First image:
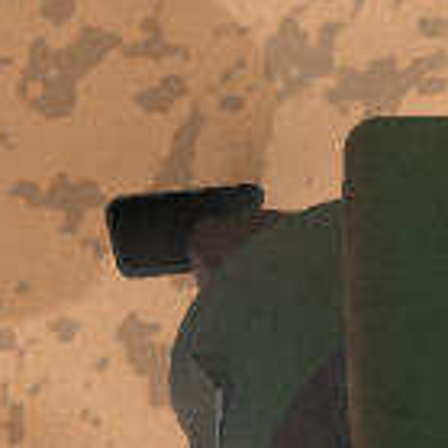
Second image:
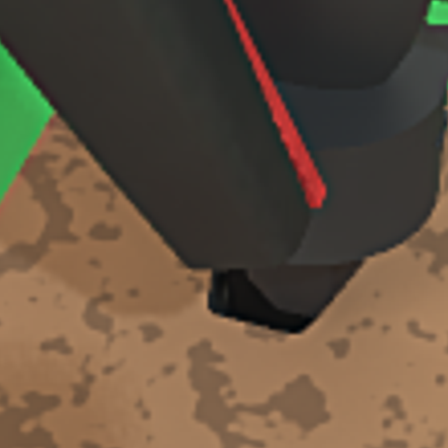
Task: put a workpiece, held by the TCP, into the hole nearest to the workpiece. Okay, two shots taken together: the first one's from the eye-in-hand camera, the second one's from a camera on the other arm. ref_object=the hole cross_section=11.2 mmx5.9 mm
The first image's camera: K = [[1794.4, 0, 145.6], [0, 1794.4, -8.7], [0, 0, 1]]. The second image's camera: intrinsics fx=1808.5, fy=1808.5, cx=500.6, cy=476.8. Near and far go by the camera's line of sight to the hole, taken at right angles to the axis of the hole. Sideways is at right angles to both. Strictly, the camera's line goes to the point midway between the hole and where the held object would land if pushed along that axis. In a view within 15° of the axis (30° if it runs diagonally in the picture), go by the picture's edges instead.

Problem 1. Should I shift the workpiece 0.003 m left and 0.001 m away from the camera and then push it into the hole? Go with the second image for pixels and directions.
No. Swing the workpiece's tail end 5 degrees left, pivoting on its tip. Roll it 3 degrees clockwise, as seen from its tail end. Then make that move, and slide it straight in.
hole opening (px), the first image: (183, 232)
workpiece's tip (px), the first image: (226, 231)
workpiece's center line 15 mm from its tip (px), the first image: (325, 327)
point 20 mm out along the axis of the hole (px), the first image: (295, 386)
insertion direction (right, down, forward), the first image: [-0.33, -0.36, 0.87]
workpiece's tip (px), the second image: (299, 302)
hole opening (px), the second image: (266, 296)
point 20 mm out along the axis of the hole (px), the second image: (243, 143)
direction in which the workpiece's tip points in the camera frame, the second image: [-0.09, 0.57, 0.82]
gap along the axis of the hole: 0.000 m
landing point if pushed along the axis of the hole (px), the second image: (299, 305)
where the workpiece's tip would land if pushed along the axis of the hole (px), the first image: (224, 228)
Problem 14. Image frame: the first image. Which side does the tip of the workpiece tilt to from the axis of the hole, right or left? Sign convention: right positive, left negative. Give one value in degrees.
-5
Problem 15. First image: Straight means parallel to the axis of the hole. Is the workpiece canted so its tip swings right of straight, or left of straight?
Left
